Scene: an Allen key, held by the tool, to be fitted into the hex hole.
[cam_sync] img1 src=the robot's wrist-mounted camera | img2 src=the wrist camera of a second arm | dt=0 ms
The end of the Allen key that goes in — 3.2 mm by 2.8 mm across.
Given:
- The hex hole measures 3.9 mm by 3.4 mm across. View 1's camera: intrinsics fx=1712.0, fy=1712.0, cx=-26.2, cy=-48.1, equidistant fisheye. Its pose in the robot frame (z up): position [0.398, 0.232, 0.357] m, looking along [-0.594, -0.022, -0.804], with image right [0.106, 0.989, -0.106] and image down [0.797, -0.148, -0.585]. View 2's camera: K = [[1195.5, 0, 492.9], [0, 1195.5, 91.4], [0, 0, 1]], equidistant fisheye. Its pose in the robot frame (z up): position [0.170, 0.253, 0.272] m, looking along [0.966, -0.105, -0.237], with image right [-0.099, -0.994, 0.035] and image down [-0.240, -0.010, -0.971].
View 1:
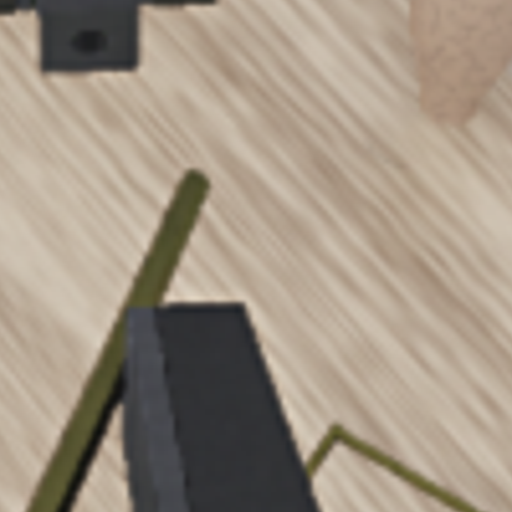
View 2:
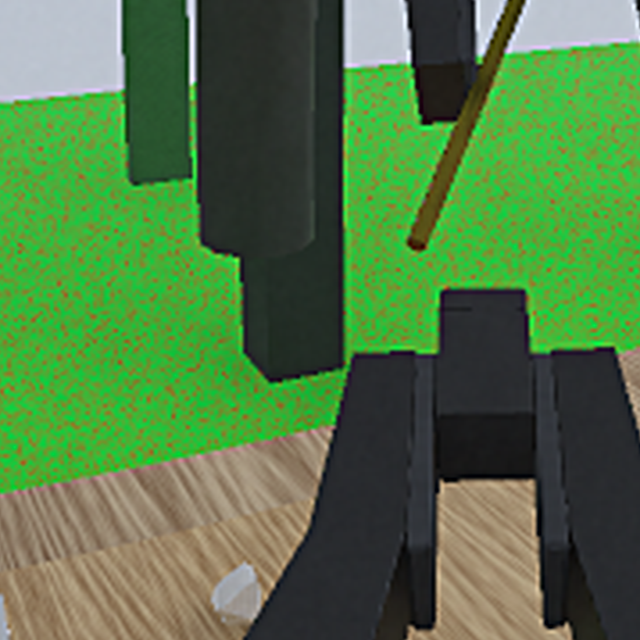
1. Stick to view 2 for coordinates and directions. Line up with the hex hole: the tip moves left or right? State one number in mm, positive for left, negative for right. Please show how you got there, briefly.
Tip at (415, 246), hex hole at (483, 320)
Gap along the axis ≈ 18.5 mm
Pushed straight in, it lands at (409, 324)
Its miss has a component of 73.7 px left
Scale that way ≈ 8.16 px/mm
Offset = 73.7 / 8.16 = 9.0 mm
Answer: -9.0
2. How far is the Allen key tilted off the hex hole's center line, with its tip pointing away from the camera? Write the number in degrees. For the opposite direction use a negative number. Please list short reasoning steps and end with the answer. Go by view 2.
Tip at (415, 246)
30 mm back along its center line: (479, 90)
If it were straight, that would be at (423, 147)
The difference has a component of 68.2 px closer to the camera
At about 5.83 px/mm, that's 68.2 / 5.83 = 11.7 mm
Its rear end leans asin(11.7 / 30) = 23° that way, so its tip points farther from the camera
Answer: 23
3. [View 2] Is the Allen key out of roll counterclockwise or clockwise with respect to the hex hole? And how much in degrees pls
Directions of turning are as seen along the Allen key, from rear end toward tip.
Hard to tell from this view: probably between 10° clockwise and 30° counterclockwise. I'd look again from closer, or from another side.
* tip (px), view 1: (195, 181)
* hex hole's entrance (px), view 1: (89, 42)
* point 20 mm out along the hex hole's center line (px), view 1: (101, 196)
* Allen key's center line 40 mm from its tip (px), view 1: (87, 425)
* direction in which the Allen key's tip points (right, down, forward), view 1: [0.31, -0.35, 0.88]
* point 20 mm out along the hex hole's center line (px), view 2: (482, 236)
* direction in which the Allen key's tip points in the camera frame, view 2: [-0.28, 0.70, -0.65]
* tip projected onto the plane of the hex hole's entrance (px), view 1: (177, 41)
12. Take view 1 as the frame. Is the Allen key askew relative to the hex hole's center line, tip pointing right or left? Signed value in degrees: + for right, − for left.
16
